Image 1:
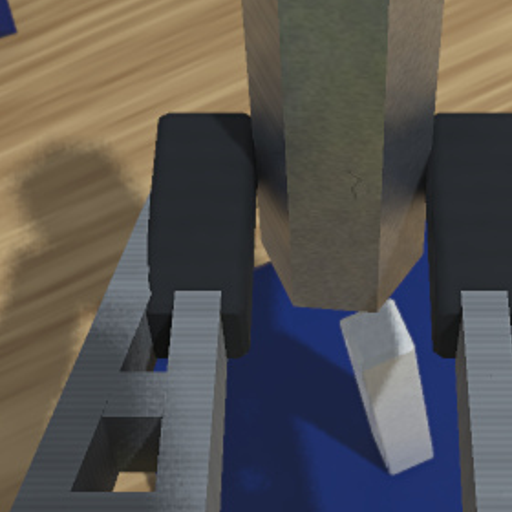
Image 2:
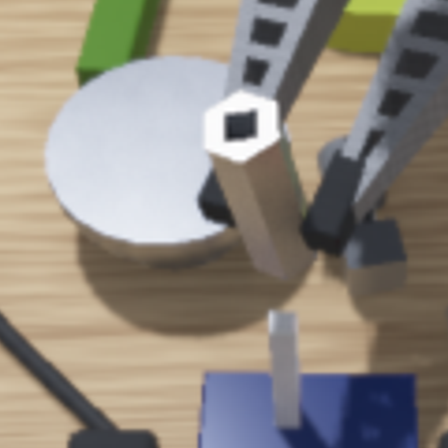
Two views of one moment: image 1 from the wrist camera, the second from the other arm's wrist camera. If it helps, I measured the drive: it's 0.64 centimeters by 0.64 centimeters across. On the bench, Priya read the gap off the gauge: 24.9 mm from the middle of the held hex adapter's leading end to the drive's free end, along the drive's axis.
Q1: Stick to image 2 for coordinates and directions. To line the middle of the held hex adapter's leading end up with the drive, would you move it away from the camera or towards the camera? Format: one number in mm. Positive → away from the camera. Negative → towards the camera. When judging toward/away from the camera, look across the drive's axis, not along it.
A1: -0.7

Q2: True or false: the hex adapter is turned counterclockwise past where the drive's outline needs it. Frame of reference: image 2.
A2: True

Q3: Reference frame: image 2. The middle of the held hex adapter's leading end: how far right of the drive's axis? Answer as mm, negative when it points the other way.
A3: 1.5

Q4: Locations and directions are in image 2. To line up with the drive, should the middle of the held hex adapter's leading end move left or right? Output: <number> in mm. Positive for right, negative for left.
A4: -1.5

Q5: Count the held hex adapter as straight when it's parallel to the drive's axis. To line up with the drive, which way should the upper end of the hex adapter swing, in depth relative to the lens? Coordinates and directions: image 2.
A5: Away from the lens
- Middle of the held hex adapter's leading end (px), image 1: (341, 249)
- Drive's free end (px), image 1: (376, 332)
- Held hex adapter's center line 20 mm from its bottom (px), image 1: (341, 115)
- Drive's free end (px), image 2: (282, 321)
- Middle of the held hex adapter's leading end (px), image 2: (286, 250)
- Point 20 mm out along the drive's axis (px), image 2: (279, 267)
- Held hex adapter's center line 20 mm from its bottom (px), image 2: (266, 195)
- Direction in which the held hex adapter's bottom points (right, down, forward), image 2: [0.18, 0.41, 0.89]
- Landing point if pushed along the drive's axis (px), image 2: (289, 318)
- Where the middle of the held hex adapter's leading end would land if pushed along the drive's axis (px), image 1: (366, 344)

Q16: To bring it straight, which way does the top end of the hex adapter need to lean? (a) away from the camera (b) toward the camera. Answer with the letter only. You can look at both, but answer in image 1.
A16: b
